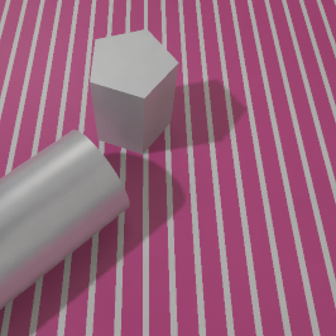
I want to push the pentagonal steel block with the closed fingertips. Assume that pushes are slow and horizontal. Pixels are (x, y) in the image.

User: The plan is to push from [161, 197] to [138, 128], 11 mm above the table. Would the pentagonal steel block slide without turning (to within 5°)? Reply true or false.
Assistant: true
